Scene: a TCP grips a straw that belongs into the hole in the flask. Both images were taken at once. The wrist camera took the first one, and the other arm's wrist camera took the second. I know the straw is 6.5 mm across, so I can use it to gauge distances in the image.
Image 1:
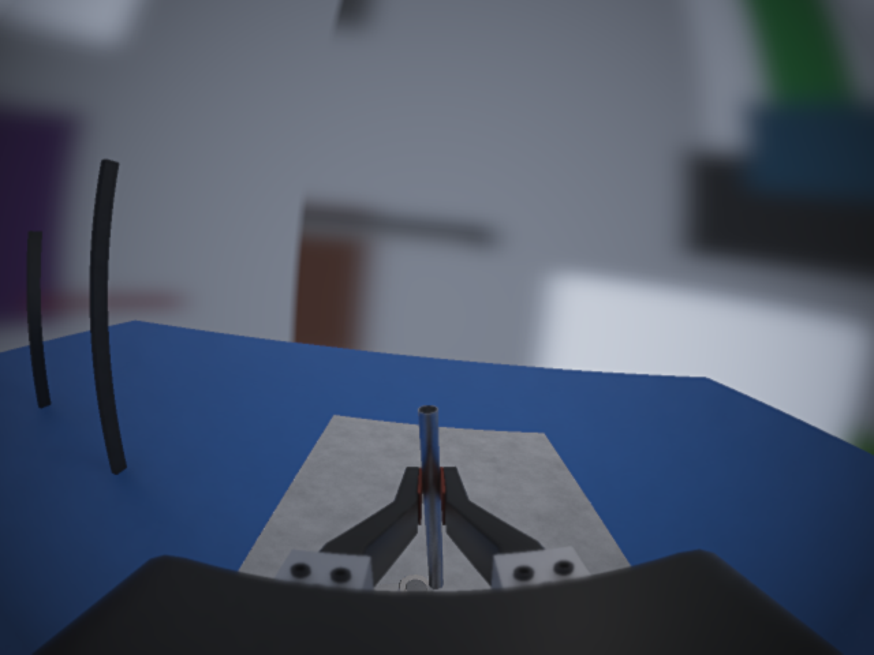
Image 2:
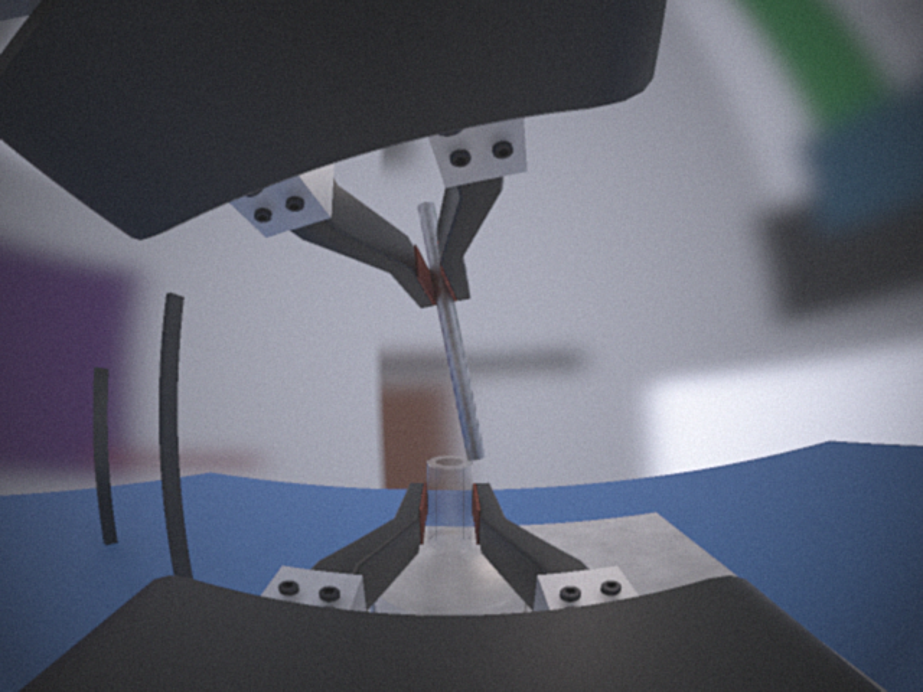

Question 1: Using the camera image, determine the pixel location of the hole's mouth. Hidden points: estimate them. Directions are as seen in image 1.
[416, 587]
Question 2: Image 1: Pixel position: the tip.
[436, 584]
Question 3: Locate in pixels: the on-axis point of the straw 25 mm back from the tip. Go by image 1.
[434, 549]
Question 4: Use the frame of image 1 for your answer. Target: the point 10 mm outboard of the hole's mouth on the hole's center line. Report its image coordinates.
[419, 575]
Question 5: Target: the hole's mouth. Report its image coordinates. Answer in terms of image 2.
[449, 461]
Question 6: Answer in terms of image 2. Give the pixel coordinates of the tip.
[476, 458]
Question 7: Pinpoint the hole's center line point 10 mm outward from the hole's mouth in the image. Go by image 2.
[449, 433]
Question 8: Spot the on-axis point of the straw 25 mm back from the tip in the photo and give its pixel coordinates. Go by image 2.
[462, 387]
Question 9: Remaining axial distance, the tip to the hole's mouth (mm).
0.8 mm
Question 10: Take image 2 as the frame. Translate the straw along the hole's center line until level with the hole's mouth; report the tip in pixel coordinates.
[476, 460]
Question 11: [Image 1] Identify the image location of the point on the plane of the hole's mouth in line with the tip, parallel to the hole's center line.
[435, 584]
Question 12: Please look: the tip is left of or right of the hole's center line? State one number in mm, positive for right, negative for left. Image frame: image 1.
8.0
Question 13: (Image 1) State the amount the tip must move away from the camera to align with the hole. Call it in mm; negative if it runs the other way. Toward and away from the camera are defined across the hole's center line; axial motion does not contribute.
-4.5
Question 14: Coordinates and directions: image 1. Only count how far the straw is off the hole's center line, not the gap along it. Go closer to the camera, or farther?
Closer.
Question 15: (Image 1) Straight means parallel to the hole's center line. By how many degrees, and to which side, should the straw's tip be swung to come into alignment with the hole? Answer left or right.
12 degrees, left
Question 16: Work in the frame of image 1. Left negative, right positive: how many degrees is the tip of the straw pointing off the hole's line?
12°
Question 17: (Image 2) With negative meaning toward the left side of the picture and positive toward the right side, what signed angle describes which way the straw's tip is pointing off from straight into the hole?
+11°
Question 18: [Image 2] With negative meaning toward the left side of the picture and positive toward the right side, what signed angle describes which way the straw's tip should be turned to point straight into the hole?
-11°
